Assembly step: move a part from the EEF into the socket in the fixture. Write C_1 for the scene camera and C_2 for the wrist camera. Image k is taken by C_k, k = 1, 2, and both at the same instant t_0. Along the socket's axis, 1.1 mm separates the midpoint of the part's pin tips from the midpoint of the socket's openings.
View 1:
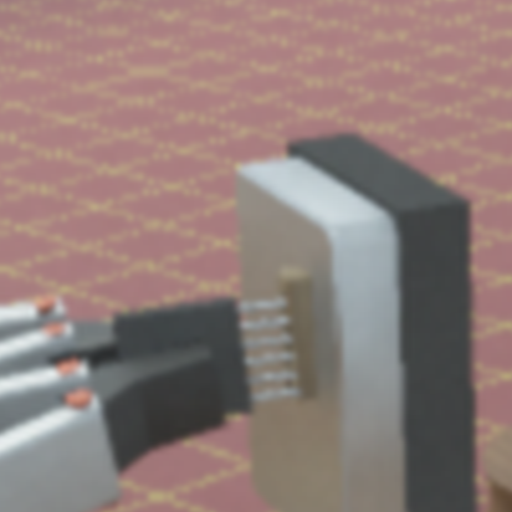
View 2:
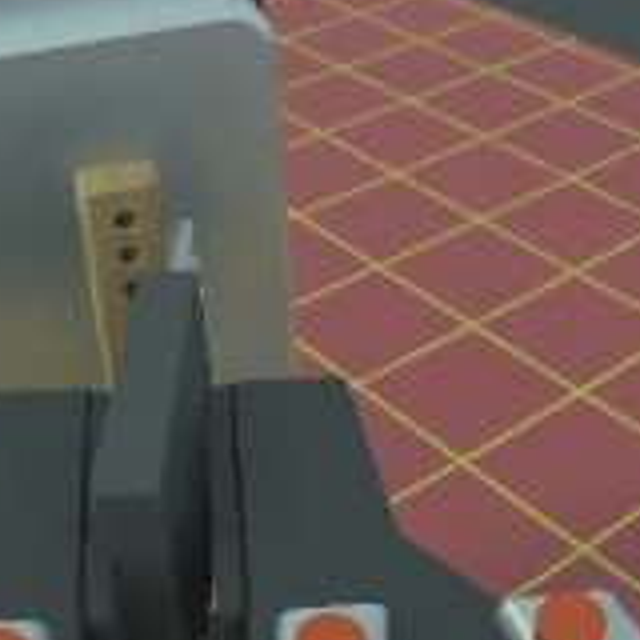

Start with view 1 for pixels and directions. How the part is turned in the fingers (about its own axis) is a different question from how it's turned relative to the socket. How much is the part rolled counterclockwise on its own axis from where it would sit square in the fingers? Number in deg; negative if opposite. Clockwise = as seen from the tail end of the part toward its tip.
4
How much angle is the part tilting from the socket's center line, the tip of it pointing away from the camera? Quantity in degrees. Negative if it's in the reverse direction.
-20
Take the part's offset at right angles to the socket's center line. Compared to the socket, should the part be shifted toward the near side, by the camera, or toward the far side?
Toward the far side, 5 mm.
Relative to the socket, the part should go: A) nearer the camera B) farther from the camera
B
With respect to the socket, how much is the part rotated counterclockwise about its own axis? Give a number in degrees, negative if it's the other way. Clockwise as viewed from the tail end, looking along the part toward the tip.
2
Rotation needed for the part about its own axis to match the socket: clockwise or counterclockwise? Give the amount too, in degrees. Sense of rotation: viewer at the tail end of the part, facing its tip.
2° clockwise
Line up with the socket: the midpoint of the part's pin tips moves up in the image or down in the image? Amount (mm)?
2 mm up
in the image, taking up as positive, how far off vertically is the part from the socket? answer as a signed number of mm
-2 mm
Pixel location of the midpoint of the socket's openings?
[286, 337]
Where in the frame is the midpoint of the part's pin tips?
[291, 347]
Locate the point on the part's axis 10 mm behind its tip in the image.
[239, 355]
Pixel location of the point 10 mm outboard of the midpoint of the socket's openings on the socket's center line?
[237, 345]
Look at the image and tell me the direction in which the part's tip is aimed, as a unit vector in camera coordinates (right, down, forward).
[0.99, -0.14, 0.01]
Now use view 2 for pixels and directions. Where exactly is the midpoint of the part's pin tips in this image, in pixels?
[197, 307]
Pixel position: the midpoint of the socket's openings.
[137, 308]
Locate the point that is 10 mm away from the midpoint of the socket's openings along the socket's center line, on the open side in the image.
[159, 372]
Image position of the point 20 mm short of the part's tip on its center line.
[169, 472]
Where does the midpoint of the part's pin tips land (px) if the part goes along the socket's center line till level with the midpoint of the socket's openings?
[195, 301]
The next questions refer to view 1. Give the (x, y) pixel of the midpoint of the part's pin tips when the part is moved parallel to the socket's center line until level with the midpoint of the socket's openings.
[297, 346]
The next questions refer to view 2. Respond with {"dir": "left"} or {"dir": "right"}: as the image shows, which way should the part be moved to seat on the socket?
{"dir": "left"}
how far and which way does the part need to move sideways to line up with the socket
5 mm left
